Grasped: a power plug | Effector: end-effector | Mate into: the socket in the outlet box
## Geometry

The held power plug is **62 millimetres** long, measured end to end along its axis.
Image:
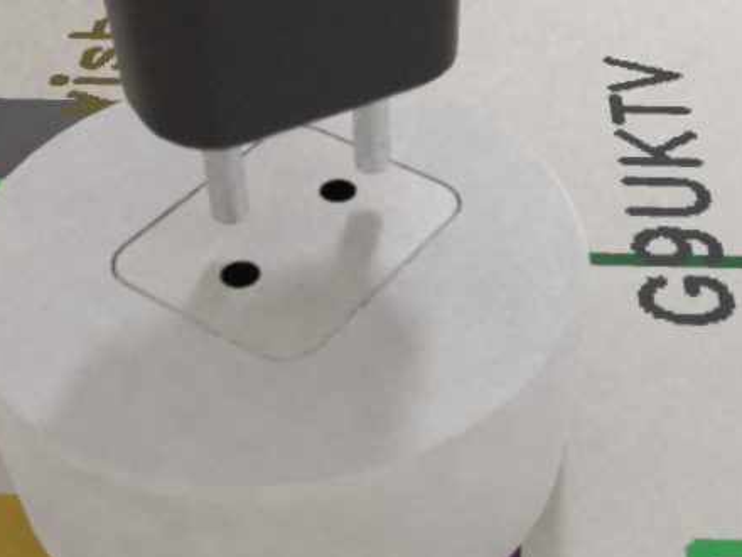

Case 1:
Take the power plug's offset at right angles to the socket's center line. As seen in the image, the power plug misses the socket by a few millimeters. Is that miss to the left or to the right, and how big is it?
To the right, 1.9 mm

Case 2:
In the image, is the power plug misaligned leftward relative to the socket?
No

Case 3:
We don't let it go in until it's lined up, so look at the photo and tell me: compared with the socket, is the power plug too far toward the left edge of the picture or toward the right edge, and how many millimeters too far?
Toward the right edge, 1.9 mm

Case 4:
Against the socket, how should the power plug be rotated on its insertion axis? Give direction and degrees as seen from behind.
Anticlockwise 25°

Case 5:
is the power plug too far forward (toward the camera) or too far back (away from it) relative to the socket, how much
too far back, 2.1 mm

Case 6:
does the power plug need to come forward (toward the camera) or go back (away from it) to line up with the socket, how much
forward, 2.1 mm
